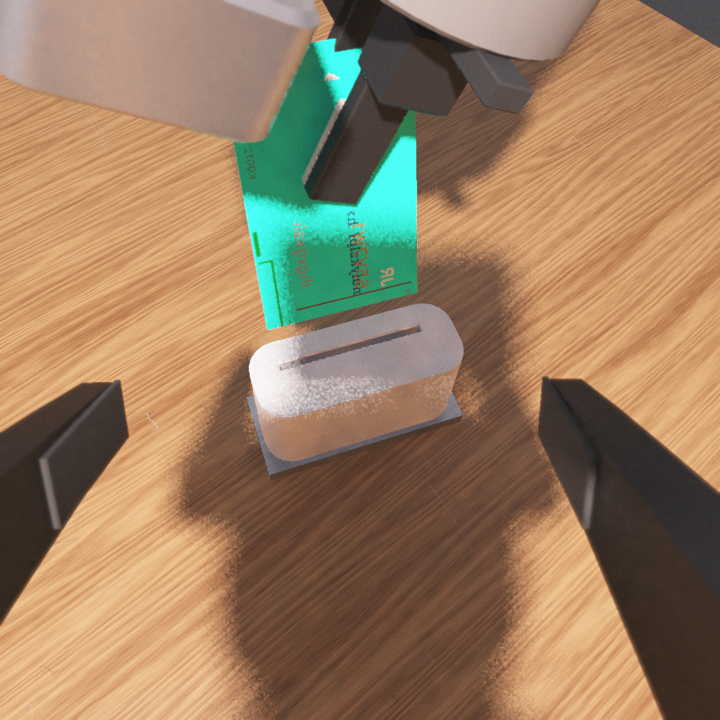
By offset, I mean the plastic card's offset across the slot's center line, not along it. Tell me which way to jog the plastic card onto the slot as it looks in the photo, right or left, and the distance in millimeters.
Right, 3 millimeters
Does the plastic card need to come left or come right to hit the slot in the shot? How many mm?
Right, 3 mm
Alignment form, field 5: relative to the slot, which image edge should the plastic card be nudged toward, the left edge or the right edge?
Right edge
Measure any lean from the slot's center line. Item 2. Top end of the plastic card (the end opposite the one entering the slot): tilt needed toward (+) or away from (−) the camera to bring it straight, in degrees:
20°
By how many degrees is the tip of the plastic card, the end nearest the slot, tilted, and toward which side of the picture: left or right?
6° to the right
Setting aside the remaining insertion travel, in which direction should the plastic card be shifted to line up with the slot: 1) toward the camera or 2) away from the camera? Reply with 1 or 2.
2
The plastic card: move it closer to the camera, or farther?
Farther
